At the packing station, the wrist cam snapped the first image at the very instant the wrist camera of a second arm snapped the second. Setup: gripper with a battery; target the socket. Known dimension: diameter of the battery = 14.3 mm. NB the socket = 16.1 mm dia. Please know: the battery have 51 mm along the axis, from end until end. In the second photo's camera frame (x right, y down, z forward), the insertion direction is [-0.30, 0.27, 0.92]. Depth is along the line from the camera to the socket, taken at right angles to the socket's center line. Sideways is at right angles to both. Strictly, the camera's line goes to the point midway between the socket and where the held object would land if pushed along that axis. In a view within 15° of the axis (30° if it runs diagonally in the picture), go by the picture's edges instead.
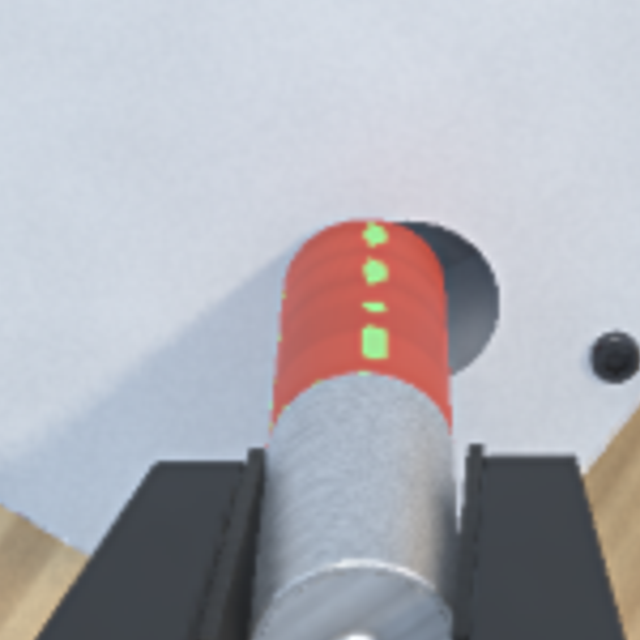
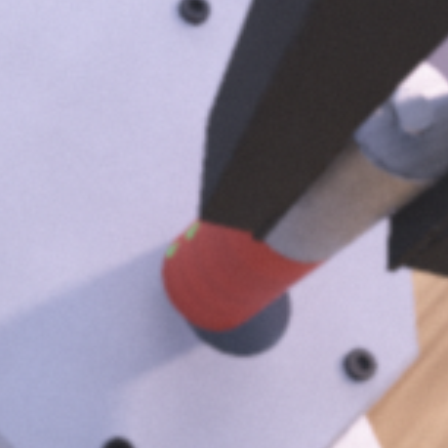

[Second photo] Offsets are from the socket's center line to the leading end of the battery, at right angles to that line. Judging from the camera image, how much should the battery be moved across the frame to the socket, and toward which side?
4.3 mm toward the right
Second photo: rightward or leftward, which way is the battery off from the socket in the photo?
leftward
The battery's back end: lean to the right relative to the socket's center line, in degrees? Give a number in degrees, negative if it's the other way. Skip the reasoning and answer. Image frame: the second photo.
4
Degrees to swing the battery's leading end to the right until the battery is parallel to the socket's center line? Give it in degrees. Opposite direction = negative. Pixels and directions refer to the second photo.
4
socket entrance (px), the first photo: (410, 304)
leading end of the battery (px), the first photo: (363, 290)
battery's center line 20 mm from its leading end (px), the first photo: (361, 412)
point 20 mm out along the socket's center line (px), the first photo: (397, 420)
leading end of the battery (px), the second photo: (210, 280)
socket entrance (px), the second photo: (235, 300)
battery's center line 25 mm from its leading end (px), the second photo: (295, 208)
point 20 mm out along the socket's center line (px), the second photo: (296, 240)
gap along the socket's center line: 0.6 mm
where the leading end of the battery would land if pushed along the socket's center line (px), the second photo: (208, 281)
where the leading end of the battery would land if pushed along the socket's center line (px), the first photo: (364, 287)
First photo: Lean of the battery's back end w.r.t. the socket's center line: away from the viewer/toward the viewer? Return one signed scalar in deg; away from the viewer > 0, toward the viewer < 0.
1
